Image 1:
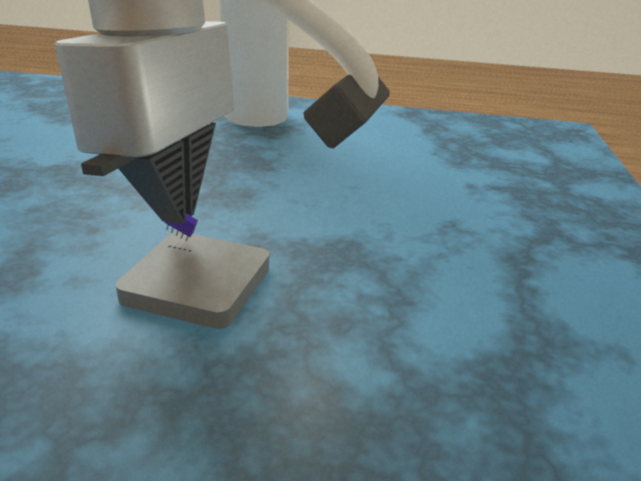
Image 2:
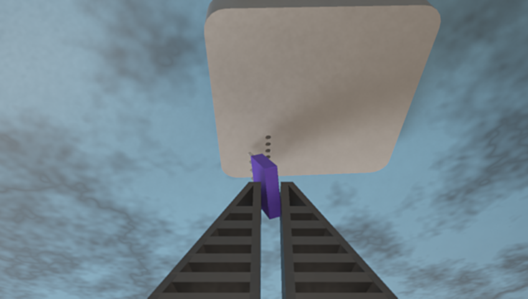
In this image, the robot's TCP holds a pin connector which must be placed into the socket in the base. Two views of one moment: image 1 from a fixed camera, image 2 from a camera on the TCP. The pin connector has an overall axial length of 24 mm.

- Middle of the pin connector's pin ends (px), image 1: [176, 235]
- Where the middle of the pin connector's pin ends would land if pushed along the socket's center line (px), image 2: [251, 161]

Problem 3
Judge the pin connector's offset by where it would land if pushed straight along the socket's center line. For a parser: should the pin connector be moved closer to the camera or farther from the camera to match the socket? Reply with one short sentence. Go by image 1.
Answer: It should be moved closer to the camera.
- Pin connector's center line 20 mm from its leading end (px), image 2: [269, 189]
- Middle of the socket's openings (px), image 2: [268, 151]
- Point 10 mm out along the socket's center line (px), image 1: [178, 234]
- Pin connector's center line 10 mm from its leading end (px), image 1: [179, 226]

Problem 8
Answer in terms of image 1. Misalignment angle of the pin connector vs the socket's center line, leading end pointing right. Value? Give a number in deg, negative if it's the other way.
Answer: -12.2

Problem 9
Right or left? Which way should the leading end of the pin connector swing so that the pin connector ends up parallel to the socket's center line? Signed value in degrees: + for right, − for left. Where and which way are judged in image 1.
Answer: 12.2
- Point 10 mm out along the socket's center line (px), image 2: [269, 169]

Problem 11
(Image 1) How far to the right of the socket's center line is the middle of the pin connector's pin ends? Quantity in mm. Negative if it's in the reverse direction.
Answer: -1.1

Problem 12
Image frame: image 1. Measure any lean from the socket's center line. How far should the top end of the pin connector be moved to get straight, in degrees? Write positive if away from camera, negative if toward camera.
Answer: +29.4°
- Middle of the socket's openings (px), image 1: [179, 248]
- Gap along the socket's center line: 4.9 mm
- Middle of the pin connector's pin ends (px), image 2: [251, 170]
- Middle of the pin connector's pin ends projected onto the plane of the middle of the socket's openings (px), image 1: [177, 241]
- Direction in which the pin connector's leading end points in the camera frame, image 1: [-0.37, 0.51, 0.78]

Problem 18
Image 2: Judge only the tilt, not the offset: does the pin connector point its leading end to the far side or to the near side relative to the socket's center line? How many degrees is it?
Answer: Far side, 26.5 degrees

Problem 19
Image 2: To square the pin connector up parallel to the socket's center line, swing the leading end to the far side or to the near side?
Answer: Near side
